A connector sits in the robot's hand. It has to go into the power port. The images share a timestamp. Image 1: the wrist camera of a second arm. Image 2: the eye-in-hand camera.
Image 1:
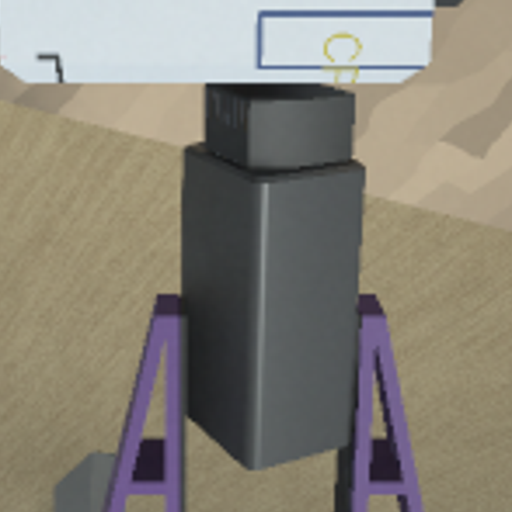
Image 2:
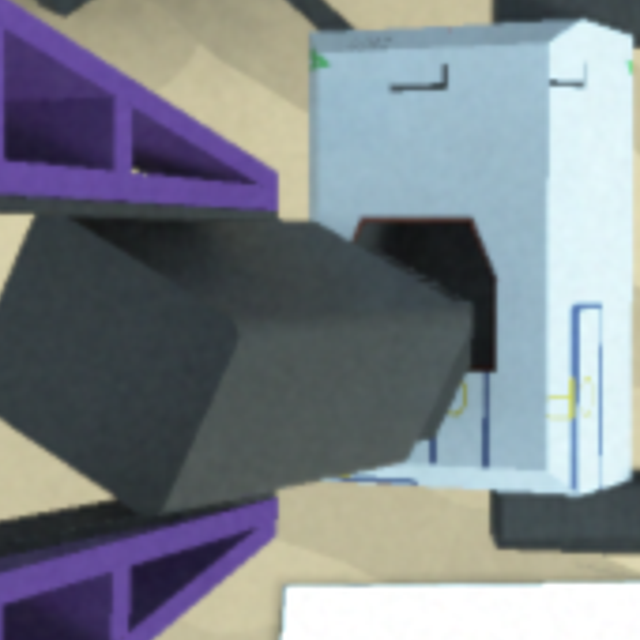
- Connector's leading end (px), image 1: [273, 86]
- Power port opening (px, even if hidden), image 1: [239, 61]
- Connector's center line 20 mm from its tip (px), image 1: [268, 242]
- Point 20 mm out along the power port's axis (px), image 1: [236, 219]
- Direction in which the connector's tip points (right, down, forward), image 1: [0.00, -0.94, -0.33]
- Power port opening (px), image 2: [415, 293]
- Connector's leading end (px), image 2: [399, 338]
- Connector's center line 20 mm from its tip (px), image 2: [289, 346]
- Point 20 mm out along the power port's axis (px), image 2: [309, 296]
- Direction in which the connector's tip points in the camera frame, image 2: [0.37, 0.00, 0.93]
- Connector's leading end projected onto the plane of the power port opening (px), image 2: [414, 337]
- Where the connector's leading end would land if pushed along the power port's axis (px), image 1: [274, 61]
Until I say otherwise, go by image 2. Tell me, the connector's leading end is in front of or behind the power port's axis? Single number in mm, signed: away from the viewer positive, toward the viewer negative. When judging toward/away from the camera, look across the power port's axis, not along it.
0
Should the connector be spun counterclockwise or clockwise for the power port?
Counterclockwise
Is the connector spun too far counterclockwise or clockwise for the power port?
Clockwise
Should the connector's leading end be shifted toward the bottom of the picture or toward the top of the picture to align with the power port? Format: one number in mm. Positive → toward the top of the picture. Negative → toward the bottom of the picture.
4
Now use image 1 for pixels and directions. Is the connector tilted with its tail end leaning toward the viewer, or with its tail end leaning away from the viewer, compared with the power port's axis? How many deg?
0 degrees
